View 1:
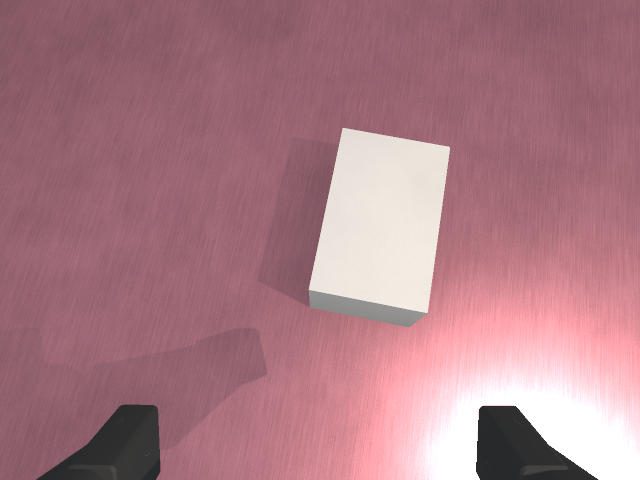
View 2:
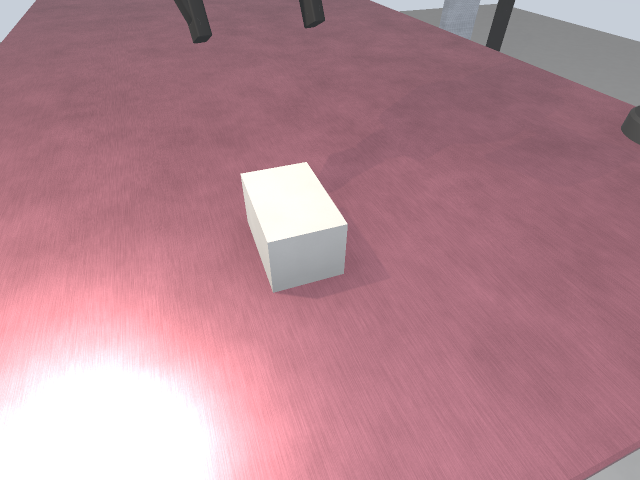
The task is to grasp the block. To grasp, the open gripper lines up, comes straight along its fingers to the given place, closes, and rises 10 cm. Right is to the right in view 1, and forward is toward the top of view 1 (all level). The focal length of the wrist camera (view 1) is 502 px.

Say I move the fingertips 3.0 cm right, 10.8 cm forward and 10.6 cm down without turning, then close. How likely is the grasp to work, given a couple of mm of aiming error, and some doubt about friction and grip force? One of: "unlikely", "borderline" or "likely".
likely
